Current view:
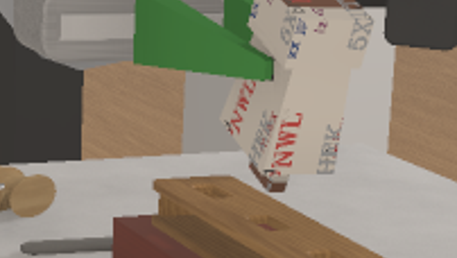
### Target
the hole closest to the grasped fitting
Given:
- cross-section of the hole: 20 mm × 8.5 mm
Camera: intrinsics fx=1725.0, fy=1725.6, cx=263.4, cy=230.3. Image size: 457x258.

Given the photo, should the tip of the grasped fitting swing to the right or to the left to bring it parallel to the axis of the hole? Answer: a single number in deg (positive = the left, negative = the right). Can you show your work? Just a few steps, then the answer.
Tip at (266, 179)
50 mm back along its center line: (299, 61)
If it were straight, that would be at (274, 46)
The difference has a component of 25.9 px to the right
At about 2.77 px/mm, that's 25.9 / 2.77 = 9.4 mm
Its rear end leans asin(9.4 / 50) = 11° that way, so its tip points to the left
=> -11
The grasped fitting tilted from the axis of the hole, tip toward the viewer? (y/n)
no
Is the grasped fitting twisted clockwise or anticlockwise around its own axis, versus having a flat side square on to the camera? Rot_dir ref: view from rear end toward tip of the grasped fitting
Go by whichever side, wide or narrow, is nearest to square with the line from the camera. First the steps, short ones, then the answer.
Across its tip, its midline runs from (258, 179) to (275, 179)
Square to the camera, that would run from (257, 176) to (275, 181)
So it's rolled about 32° anticlockwise
=> anticlockwise
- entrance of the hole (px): (268, 222)
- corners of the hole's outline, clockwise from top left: (246, 216), (266, 215), (290, 228), (269, 230)
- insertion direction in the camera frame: [-0.06, 0.96, 0.26]
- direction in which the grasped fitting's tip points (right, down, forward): [-0.24, 0.83, 0.51]
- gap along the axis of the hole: 15.9 mm
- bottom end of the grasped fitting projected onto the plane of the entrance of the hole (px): (264, 220)
